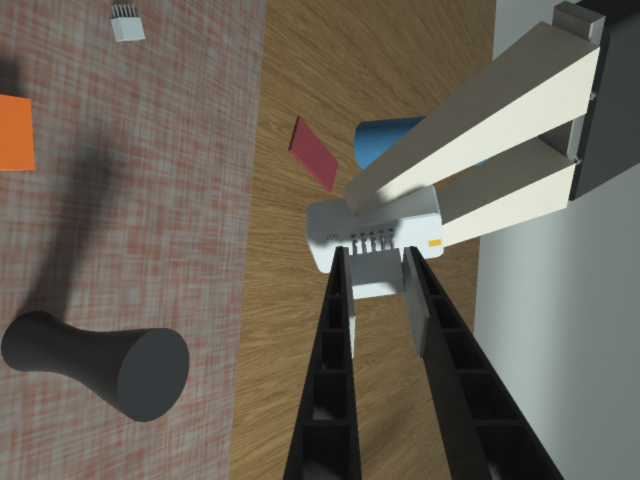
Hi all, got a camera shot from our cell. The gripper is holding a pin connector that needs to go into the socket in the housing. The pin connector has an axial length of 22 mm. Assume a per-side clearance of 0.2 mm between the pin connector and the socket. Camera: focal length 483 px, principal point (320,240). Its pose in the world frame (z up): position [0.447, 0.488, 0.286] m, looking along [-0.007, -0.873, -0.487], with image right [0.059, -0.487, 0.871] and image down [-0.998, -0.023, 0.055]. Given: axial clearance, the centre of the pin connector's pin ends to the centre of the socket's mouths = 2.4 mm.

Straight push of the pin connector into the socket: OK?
Yes. It's lined up and straight, so push it straight in.

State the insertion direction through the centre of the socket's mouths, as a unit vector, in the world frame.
[0.76, -0.54, -0.36]

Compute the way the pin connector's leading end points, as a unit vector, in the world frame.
[0.76, -0.54, -0.36]

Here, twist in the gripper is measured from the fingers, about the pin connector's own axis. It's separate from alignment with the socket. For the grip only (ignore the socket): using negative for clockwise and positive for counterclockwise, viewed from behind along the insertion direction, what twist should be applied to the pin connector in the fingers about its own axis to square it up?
-14°

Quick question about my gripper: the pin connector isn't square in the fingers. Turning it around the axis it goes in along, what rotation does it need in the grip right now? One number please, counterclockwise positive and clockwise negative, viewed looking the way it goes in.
-14°

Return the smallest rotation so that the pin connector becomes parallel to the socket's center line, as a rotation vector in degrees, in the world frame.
[0, 0, 0]

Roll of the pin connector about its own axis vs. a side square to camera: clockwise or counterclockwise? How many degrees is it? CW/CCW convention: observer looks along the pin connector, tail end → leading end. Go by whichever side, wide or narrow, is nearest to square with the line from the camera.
Counterclockwise, 6 degrees
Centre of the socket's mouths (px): (372,236)
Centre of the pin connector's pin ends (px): (373,241)
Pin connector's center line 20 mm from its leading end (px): (377,285)
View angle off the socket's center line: 50 degrees
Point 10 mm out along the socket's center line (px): (374,257)
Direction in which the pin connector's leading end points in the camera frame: [0.00, -0.77, 0.64]
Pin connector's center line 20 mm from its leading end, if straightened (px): (377,285)
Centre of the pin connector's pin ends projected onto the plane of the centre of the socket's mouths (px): (372,236)
